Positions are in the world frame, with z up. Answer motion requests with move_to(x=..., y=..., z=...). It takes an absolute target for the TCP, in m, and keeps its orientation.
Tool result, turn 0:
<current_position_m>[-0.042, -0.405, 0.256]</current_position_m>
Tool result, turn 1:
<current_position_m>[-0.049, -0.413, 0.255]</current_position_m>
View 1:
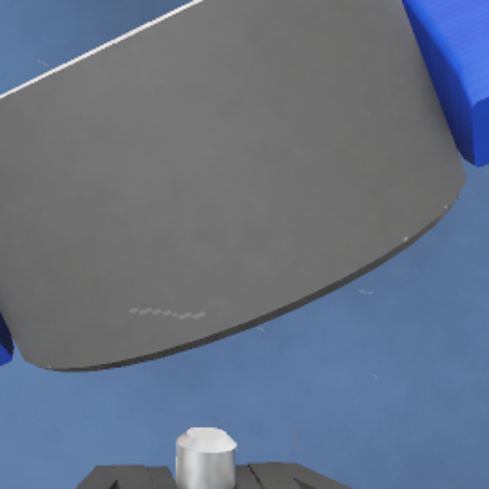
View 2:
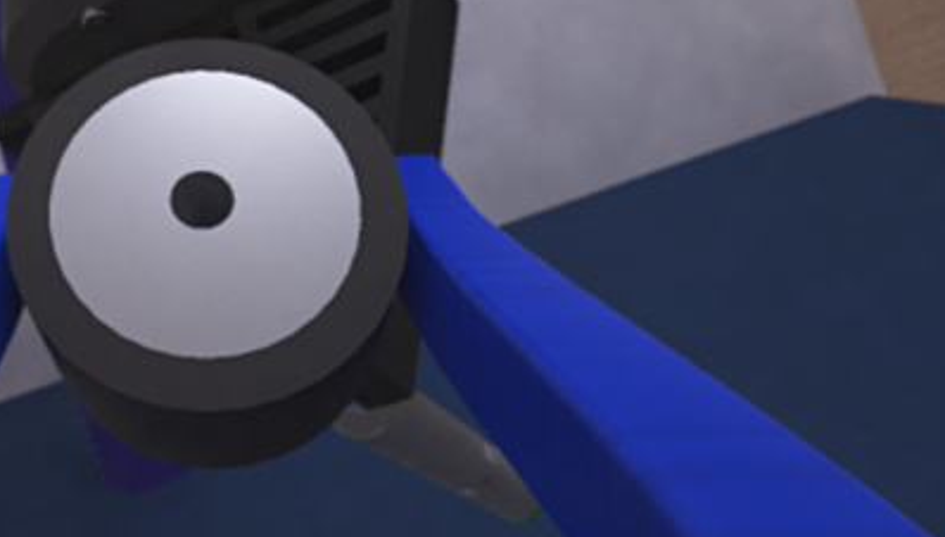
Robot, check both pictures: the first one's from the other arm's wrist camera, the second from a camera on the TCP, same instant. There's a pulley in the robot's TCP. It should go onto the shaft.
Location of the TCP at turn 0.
[-0.042, -0.405, 0.256]

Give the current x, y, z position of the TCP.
[-0.049, -0.413, 0.255]

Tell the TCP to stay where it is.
move_to(x=-0.049, y=-0.413, z=0.255)
